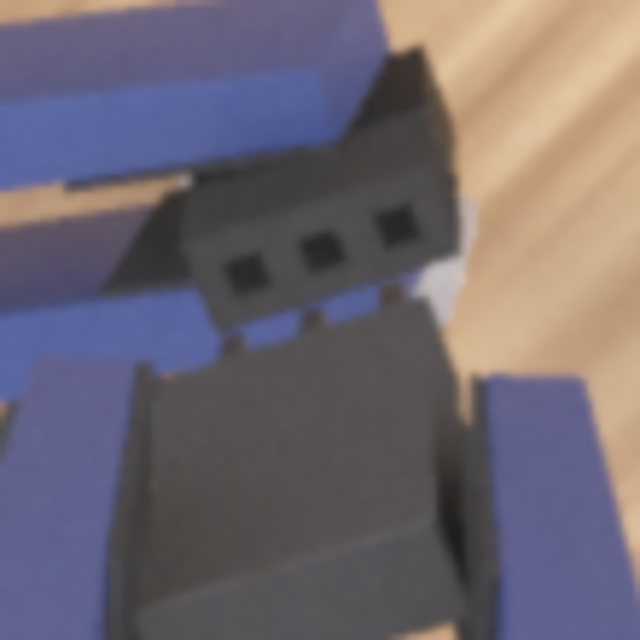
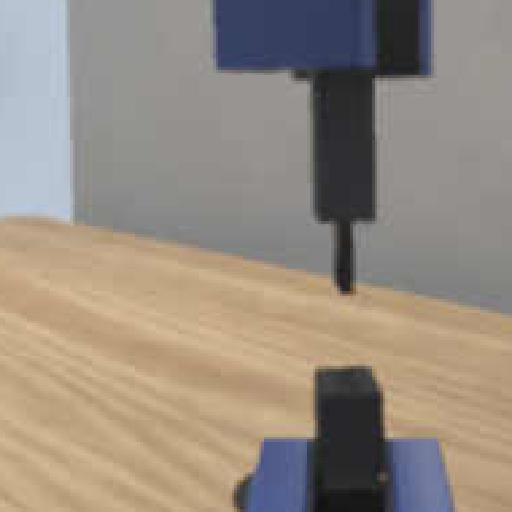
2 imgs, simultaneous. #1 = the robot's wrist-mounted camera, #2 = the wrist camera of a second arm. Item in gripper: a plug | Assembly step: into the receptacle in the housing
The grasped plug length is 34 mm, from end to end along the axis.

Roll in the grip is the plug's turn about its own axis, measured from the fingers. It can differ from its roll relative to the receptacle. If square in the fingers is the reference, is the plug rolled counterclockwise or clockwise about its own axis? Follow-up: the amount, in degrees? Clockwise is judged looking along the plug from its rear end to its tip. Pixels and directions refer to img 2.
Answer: Counterclockwise, 22°
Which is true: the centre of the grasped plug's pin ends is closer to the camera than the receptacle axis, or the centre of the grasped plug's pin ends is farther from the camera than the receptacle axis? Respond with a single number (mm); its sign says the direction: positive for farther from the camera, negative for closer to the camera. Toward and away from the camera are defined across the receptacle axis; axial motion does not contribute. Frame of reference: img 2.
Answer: -0.2
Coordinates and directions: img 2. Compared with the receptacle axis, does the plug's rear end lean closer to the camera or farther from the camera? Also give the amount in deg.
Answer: 0°
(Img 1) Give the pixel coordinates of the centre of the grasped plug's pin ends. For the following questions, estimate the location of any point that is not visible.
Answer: [315, 319]
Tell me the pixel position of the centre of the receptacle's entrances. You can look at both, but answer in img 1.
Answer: [321, 252]
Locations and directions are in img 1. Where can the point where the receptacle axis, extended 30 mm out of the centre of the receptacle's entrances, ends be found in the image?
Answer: [313, 482]
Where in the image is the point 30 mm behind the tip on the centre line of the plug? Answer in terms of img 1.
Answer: [303, 576]
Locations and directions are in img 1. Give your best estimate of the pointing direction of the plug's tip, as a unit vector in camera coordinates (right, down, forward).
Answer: [0.01, -0.30, 0.96]
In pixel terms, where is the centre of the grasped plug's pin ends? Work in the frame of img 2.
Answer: [344, 289]
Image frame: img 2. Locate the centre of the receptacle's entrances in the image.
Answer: [346, 378]
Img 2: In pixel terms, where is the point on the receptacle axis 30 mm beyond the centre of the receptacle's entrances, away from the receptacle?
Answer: [342, 107]
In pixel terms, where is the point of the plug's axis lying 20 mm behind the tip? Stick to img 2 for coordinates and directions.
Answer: [340, 107]
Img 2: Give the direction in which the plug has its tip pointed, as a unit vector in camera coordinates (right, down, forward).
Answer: [0.02, 1.00, 0.05]
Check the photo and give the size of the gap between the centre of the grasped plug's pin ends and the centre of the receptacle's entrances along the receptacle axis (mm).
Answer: 9.9 mm
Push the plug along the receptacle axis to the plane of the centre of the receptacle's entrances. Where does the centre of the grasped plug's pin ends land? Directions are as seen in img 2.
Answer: [345, 378]
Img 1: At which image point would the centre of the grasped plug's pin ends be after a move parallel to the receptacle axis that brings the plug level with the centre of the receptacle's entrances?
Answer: [317, 251]
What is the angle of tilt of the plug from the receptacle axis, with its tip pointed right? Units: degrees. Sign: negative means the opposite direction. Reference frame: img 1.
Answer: 0
